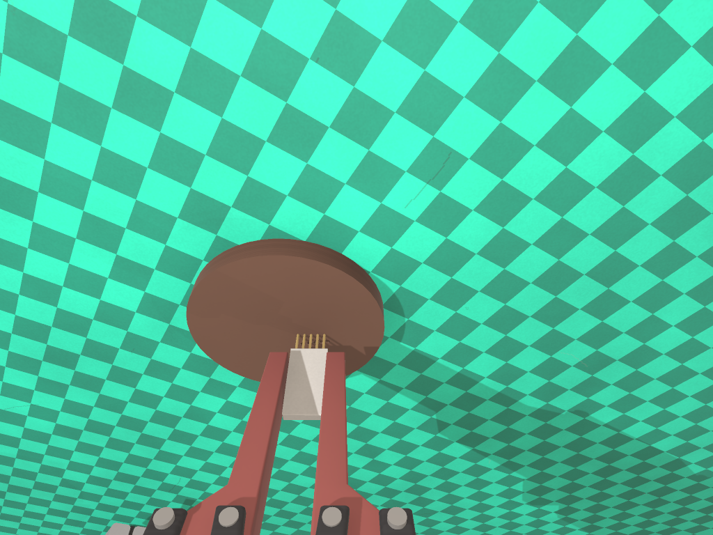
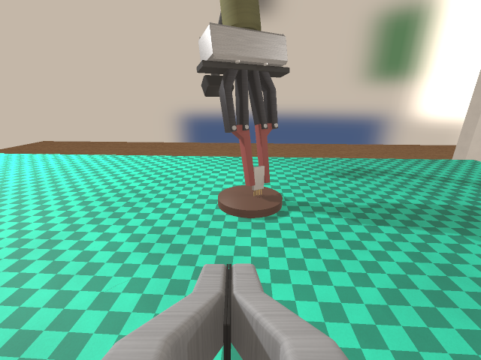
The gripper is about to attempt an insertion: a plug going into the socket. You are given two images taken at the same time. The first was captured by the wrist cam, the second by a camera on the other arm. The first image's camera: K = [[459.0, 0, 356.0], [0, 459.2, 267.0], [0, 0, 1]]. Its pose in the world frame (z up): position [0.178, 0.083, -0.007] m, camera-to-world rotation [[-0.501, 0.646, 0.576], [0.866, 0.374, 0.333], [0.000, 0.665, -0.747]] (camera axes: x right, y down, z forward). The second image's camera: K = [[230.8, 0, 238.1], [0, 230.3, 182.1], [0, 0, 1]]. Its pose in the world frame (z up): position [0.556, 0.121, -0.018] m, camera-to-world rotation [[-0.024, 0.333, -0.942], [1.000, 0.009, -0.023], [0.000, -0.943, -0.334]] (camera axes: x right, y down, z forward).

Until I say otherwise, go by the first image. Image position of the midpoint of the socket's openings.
(315, 342)
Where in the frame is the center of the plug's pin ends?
(311, 334)
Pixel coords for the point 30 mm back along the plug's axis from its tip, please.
(304, 404)
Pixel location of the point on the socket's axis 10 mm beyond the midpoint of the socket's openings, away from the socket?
(313, 363)
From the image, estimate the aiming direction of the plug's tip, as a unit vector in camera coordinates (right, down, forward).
[0.00, -0.67, 0.74]
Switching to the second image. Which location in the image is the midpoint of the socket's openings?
(261, 196)
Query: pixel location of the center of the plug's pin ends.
(257, 195)
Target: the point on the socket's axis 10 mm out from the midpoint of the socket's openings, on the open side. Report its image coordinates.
(261, 188)
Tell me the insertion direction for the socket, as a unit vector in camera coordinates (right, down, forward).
[0.00, 0.94, 0.33]
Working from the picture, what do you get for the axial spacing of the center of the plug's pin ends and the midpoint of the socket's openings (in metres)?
0.0002 m
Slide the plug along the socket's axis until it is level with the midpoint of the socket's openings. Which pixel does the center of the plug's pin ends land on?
(257, 195)
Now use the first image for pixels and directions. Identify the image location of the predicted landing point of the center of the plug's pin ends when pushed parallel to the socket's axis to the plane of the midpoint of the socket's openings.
(311, 334)
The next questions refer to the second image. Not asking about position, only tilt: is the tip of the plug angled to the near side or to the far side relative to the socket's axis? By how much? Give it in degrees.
Far side, 0.5°
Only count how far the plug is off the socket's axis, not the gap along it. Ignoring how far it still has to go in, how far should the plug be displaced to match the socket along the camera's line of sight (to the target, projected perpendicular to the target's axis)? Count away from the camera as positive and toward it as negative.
-3.4 mm
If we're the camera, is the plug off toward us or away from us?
away from us
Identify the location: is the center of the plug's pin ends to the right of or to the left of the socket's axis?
Left
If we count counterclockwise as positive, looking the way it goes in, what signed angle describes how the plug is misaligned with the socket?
-9.5°
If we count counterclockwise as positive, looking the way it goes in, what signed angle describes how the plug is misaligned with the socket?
-9.5°
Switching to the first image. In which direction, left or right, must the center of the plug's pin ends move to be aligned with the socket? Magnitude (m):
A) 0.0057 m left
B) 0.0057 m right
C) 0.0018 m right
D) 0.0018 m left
C
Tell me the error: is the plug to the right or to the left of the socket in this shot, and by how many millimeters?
To the left, 1.8 millimeters
